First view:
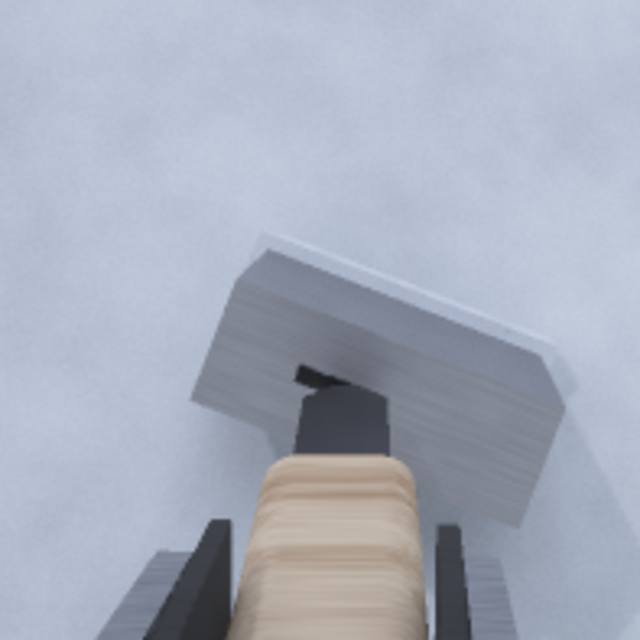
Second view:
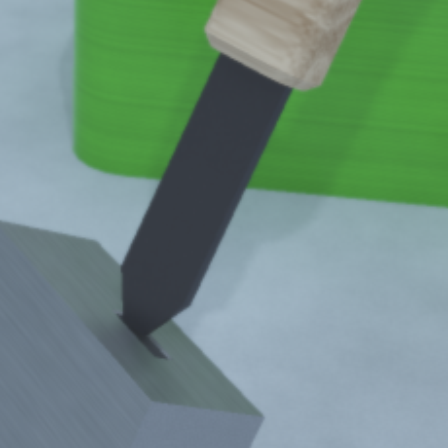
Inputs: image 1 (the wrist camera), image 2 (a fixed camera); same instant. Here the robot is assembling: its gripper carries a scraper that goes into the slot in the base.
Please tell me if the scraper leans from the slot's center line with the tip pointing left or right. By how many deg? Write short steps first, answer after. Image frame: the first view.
Tip at (346, 389)
50 mm back along its center line: (338, 506)
If it were straight, that would be at (323, 477)
The difference has a component of 15.1 px right
At about 7.54 px/mm, that's 15.1 / 7.54 = 2.0 mm
Its back end leans asin(2.0 / 50) = 2° that way, so its tip points left
So: left, 2 degrees
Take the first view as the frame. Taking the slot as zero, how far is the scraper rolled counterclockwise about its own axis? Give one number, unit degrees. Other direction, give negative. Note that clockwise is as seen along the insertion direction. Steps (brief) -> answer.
Across its tip, its midline runs from (332, 389) to (360, 389)
Matched to the slot, that would run from (333, 384) to (359, 394)
So it's rolled about 20° counterclockwise
So: 20
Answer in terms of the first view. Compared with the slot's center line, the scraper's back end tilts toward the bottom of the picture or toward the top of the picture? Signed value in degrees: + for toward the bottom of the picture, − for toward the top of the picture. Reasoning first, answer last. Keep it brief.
Tip at (346, 389)
50 mm back along its center line: (338, 506)
If it were straight, that would be at (323, 477)
The difference has a component of 29.4 px toward the bottom of the picture
At about 7.58 px/mm, that's 29.4 / 7.58 = 3.9 mm
Its back end leans asin(3.9 / 50) = 4° that way, so its tip points toward the top of the picture
So: 4
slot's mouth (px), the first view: (337, 389)
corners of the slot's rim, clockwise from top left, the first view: (300, 365), (380, 396), (374, 414), (293, 382)
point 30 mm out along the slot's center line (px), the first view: (323, 436)
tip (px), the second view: (135, 328)
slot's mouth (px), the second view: (142, 334)
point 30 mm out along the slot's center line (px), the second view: (216, 174)
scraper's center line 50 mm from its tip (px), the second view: (263, 55)
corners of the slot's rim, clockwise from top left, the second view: (114, 311), (129, 313), (171, 358), (155, 356)
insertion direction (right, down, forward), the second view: [-0.42, 0.88, 0.22]
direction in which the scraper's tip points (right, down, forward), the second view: [-0.42, 0.90, 0.13]
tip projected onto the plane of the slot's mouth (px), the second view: (134, 329)
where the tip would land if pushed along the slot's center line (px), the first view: (346, 388)
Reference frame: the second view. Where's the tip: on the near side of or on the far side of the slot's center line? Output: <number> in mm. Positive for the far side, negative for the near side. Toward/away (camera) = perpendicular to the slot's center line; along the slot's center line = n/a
0.7
